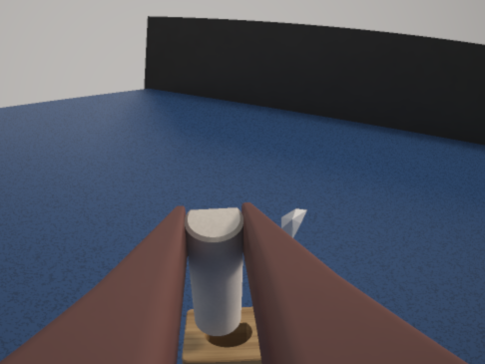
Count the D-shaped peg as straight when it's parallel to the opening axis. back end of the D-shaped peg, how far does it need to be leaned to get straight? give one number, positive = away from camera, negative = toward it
+20°

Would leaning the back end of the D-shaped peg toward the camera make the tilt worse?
Yes

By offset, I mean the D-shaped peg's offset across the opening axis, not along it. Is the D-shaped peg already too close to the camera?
Yes

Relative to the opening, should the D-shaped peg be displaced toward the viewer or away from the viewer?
Away from the viewer

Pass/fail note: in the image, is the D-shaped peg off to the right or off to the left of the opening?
Off to the left

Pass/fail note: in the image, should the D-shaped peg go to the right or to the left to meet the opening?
To the right
